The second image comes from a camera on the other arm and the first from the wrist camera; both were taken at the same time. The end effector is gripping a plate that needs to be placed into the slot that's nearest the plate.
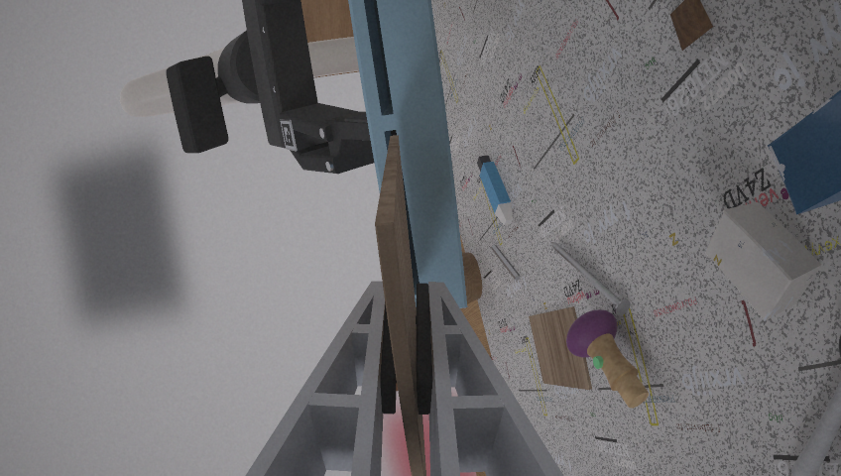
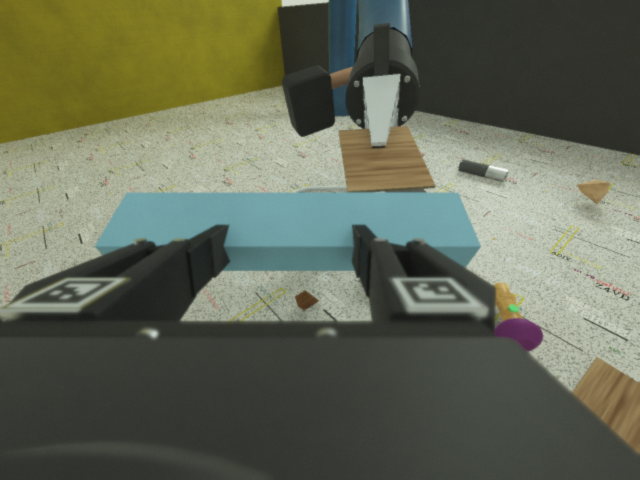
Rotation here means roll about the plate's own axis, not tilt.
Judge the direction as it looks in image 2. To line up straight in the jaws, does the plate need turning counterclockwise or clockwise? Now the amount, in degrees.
counterclockwise, 6 degrees

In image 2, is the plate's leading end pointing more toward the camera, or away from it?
toward

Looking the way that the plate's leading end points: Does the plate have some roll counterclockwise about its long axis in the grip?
yes

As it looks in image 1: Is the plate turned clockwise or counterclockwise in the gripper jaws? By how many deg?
counterclockwise, 6 degrees
